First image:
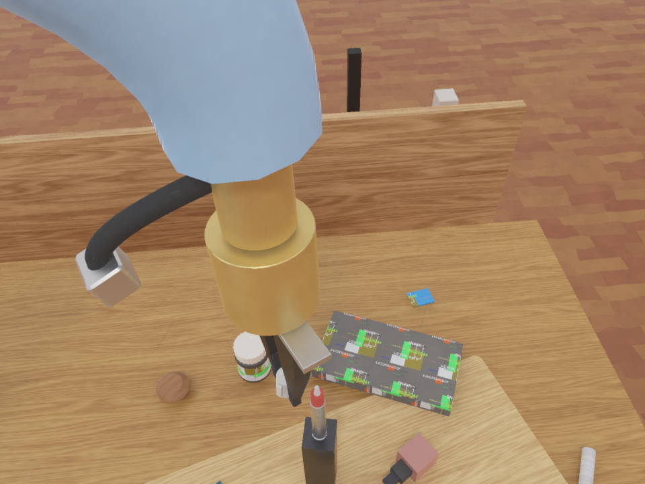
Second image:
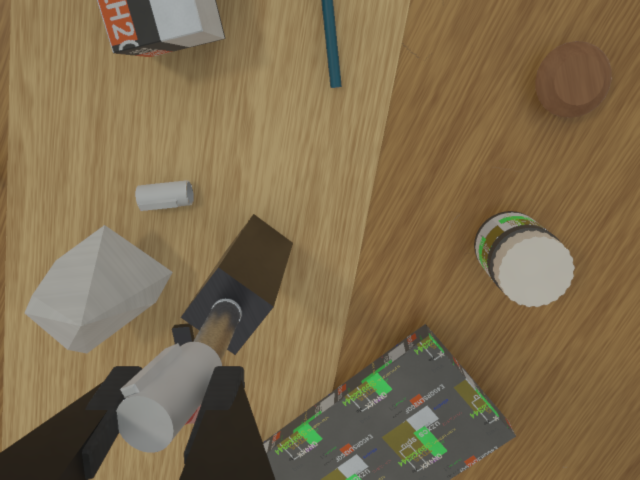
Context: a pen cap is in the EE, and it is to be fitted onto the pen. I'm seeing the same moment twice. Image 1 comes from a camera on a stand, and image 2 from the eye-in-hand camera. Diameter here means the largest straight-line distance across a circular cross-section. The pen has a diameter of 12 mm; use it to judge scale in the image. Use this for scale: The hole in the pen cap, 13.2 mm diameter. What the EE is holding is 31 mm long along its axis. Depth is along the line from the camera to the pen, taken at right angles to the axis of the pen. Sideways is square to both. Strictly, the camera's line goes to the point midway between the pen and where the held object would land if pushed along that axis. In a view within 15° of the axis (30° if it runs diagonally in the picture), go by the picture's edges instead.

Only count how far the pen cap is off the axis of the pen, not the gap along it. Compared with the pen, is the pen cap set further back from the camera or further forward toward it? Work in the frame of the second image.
Further forward

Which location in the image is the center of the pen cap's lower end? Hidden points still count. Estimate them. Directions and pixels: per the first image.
(285, 388)

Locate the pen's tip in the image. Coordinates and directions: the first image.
(316, 387)

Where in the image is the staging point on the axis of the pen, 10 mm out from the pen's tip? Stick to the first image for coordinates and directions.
(316, 381)

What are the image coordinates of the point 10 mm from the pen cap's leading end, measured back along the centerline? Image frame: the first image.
(285, 384)

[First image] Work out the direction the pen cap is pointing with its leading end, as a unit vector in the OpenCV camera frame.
[-0.06, 0.56, 0.83]

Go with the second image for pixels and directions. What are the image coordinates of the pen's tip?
(169, 428)

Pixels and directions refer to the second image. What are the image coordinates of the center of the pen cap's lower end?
(198, 365)

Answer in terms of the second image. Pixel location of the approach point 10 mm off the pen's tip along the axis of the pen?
(158, 449)

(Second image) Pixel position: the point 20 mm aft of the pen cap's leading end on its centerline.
(165, 401)

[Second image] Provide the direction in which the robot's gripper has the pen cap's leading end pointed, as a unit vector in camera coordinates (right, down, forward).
[0.22, -0.25, 0.94]

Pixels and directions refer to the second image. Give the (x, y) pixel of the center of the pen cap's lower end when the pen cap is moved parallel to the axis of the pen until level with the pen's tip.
(200, 360)

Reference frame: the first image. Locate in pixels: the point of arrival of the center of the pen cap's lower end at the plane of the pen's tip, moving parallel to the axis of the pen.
(285, 390)
